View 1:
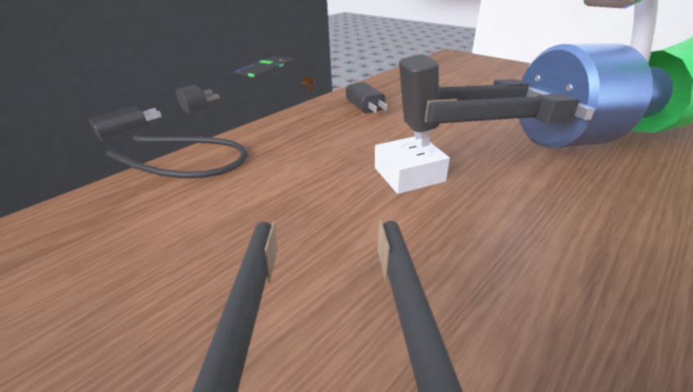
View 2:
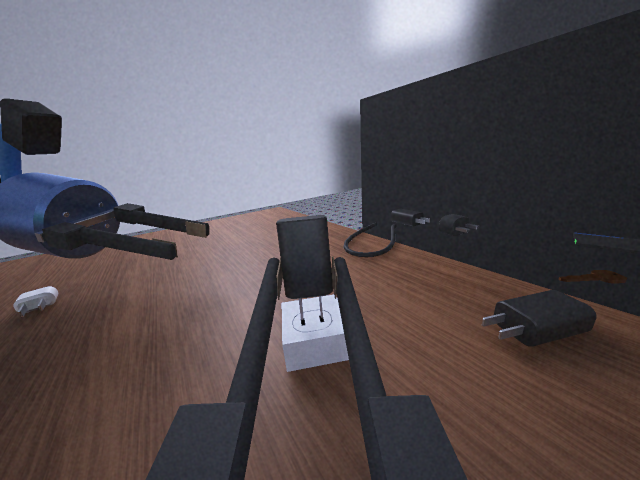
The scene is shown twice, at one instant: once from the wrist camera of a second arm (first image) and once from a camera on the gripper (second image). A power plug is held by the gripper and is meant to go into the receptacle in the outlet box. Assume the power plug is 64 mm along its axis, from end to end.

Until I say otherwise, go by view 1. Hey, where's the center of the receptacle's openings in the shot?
(416, 150)
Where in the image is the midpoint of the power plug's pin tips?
(422, 142)
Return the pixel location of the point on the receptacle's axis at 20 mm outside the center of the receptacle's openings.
(418, 127)
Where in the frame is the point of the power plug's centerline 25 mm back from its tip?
(420, 113)
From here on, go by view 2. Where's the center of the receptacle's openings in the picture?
(312, 320)
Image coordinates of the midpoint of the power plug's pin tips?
(312, 316)
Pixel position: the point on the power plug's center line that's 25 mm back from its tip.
(308, 280)
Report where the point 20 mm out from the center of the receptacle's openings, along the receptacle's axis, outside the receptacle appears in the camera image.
(309, 294)
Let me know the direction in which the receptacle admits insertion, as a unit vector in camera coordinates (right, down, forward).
[0.08, 0.94, 0.34]
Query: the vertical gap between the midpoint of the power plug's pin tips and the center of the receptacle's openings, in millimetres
6.4
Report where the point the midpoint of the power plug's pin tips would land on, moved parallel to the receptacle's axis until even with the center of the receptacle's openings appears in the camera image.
(312, 324)
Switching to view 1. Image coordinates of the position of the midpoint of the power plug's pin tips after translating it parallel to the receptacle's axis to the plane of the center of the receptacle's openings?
(421, 149)
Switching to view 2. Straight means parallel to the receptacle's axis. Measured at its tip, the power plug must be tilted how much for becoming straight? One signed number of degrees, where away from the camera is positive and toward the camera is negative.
+9°
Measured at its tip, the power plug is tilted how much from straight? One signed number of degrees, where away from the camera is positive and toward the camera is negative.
-9°
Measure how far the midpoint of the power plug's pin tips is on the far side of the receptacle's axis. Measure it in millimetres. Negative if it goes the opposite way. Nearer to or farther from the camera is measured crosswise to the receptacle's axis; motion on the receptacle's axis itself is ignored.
-4.4
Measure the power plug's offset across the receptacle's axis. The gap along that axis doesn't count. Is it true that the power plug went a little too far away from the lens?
No
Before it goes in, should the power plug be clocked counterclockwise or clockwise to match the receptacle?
counterclockwise
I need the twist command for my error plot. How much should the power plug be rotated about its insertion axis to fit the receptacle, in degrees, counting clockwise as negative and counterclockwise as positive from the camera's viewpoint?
6°
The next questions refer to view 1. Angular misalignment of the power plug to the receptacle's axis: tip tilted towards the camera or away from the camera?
Away
